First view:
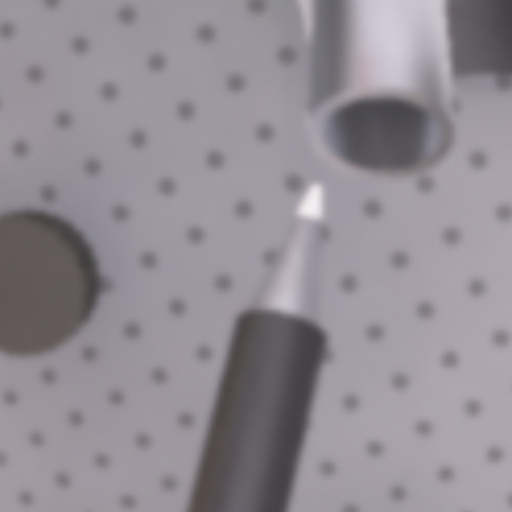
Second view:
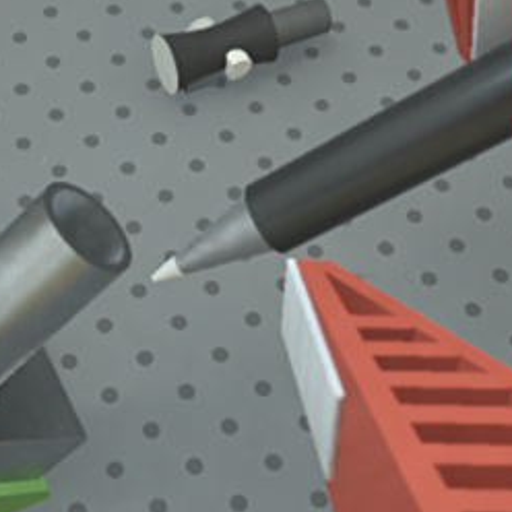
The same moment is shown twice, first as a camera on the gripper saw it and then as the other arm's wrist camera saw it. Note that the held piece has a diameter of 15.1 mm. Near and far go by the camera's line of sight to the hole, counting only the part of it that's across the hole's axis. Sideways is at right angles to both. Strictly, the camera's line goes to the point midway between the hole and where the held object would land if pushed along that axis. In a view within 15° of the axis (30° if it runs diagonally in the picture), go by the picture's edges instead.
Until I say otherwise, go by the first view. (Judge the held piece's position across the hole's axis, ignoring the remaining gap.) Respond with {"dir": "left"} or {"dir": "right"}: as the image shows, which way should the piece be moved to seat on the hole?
{"dir": "right"}
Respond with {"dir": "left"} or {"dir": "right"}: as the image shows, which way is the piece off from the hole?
{"dir": "left"}
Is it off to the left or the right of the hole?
left
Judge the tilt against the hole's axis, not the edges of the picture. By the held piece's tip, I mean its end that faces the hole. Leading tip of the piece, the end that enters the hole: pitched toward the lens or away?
Toward the lens
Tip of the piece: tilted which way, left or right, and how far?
10° to the right
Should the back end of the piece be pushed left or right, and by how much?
Right, 10°
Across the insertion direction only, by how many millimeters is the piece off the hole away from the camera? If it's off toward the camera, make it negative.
+13.9 mm
